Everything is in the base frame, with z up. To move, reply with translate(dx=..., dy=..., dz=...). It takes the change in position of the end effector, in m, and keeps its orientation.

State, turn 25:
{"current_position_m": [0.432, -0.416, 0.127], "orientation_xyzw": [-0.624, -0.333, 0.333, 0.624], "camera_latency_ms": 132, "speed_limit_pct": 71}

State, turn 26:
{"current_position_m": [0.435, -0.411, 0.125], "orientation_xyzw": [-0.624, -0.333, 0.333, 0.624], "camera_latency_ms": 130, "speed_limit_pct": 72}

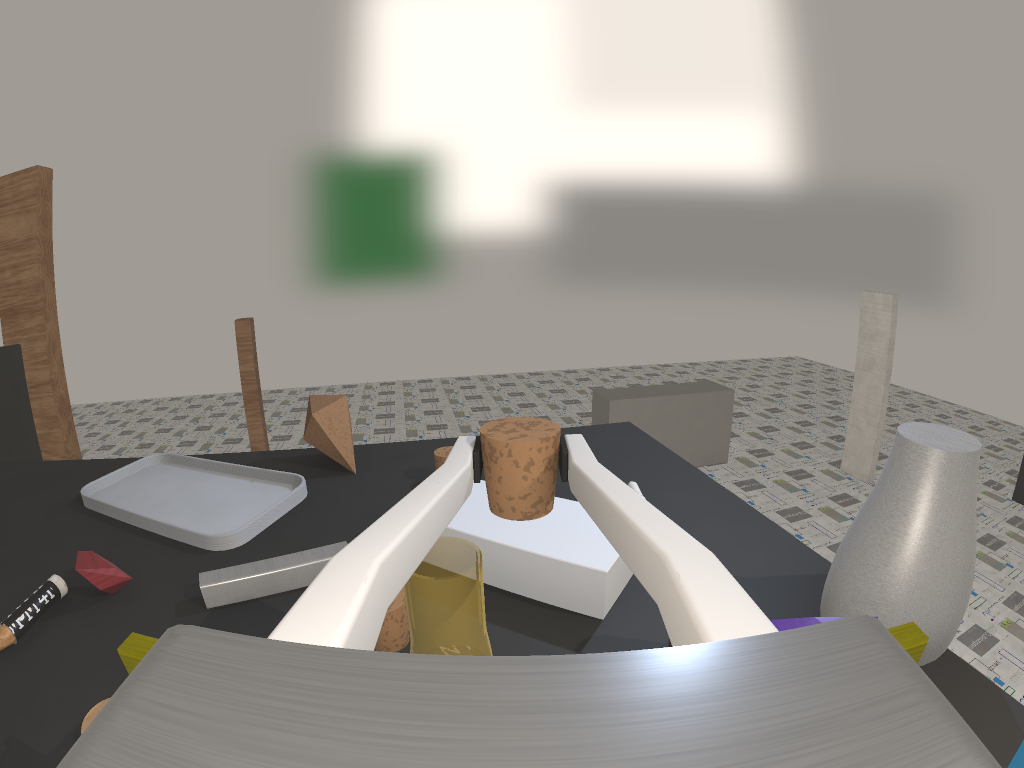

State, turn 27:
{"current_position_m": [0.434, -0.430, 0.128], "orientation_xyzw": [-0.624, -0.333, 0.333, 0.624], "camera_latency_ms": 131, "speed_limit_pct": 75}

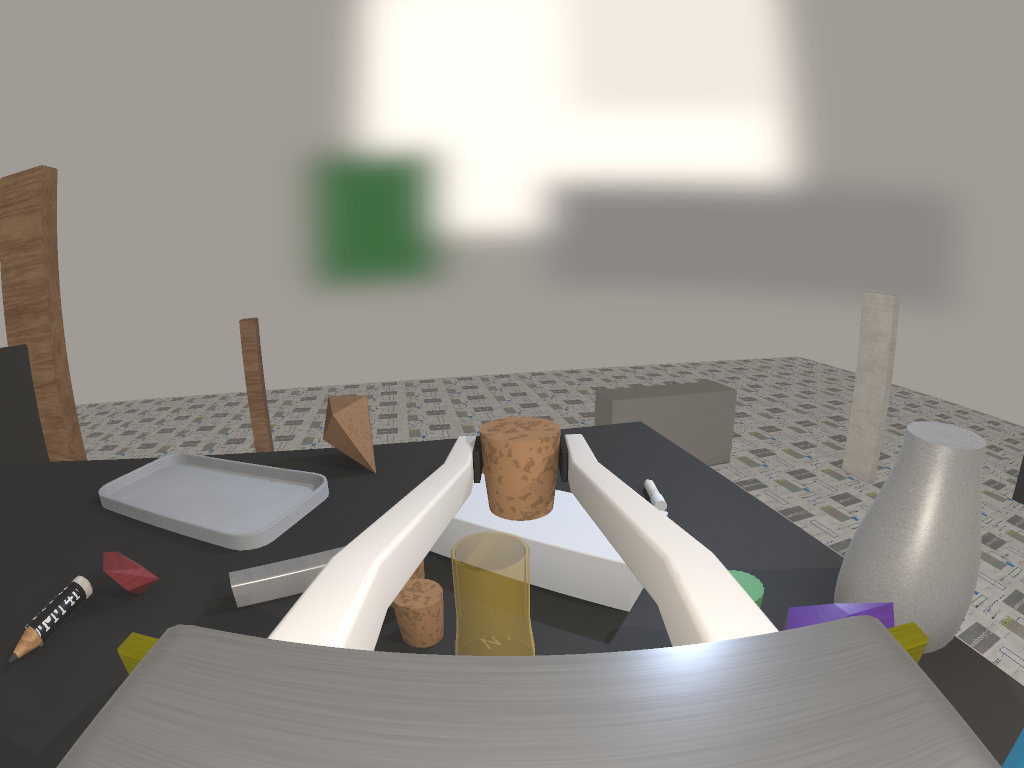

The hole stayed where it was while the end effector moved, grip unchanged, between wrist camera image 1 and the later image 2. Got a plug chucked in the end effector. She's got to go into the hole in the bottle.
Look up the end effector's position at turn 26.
[0.435, -0.411, 0.125]

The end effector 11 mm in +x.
translate(dx=0.011, dy=0.000, dz=0.000)

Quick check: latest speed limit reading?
75%

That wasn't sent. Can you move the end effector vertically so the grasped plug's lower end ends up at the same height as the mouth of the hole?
translate(dx=0.000, dy=0.000, dz=-0.018)
